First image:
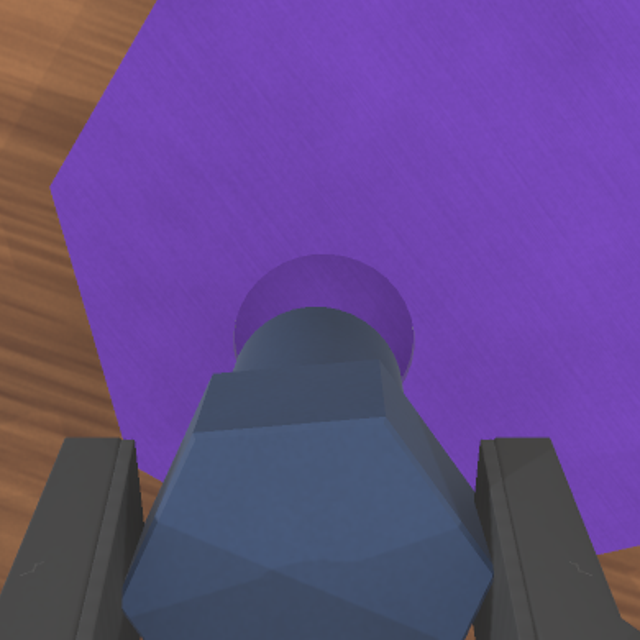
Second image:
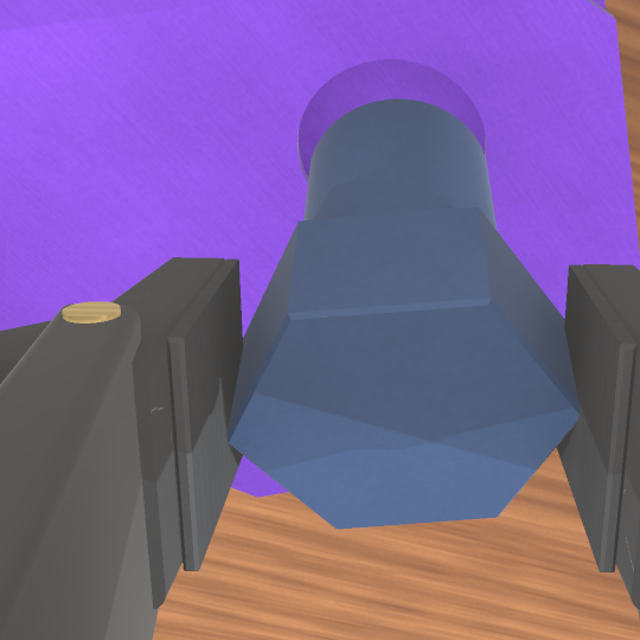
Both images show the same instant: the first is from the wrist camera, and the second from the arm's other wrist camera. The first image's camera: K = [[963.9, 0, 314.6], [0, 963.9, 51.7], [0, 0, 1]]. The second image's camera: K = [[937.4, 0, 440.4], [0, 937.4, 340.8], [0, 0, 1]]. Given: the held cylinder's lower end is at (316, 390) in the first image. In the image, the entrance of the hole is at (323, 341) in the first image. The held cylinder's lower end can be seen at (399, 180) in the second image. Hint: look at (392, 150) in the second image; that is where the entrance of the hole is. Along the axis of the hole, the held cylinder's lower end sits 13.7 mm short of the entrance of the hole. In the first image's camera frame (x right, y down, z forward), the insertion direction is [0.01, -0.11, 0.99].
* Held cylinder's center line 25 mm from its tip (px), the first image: (312, 469)
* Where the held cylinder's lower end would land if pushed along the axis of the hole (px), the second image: (399, 139)
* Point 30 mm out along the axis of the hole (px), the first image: (323, 431)
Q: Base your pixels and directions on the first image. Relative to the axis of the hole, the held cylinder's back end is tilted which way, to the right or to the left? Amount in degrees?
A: 1 deg left
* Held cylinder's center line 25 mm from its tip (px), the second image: (401, 284)
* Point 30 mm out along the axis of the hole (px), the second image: (390, 251)
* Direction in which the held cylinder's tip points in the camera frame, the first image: [0.02, -0.05, 1.00]
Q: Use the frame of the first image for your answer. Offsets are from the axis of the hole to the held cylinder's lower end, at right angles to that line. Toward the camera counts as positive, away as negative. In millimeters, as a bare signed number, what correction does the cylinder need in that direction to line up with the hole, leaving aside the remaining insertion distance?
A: 2
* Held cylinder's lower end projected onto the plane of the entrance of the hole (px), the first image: (317, 353)
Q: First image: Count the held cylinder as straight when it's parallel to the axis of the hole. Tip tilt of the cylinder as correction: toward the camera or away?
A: As correction, the tip should be tilted 3° toward the camera.
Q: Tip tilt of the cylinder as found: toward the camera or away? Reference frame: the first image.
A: As found, the tip is tilted 3° away from the camera.
